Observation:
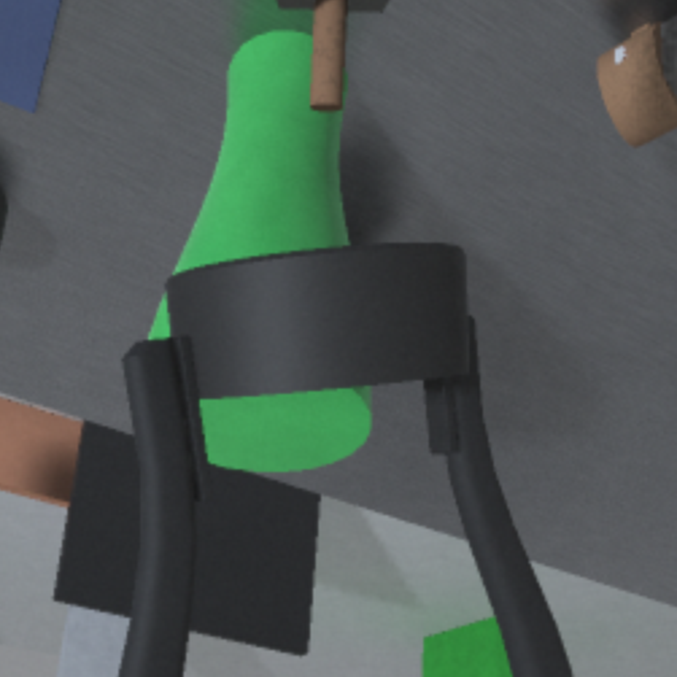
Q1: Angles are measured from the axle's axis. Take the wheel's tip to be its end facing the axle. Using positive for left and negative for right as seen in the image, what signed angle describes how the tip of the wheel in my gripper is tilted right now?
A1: 7°
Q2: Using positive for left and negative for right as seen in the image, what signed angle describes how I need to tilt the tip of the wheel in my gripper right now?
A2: -7°
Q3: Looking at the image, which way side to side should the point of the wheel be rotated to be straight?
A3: Right
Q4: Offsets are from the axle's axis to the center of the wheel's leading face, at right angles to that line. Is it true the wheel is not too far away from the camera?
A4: Yes
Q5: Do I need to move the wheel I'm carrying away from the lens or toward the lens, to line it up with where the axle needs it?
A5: I need to move it away from the lens.
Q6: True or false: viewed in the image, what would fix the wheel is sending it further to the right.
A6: True
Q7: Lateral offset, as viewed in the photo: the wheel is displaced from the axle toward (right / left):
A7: Left
